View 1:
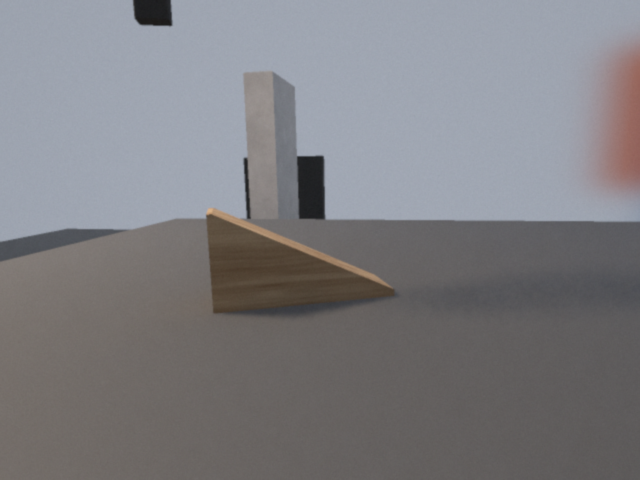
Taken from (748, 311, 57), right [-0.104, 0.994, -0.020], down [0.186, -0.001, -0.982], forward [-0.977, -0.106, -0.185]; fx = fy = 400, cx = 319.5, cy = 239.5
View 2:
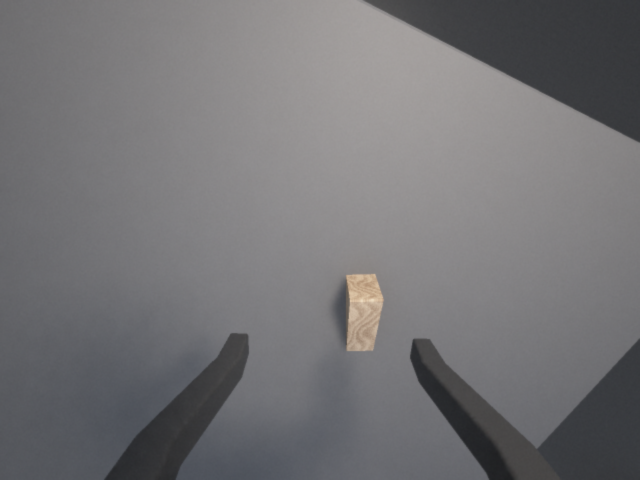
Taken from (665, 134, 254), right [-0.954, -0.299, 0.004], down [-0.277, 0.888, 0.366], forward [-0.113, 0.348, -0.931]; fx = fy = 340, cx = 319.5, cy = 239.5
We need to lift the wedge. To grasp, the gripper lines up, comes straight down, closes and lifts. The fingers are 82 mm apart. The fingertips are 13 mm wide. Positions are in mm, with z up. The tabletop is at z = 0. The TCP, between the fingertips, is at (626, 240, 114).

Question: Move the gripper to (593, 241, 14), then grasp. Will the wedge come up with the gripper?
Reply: No

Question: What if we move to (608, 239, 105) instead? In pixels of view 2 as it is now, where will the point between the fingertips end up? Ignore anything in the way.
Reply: (362, 342)

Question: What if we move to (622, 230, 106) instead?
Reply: (342, 322)

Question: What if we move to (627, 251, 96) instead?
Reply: (322, 340)

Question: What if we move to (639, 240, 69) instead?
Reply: (308, 293)
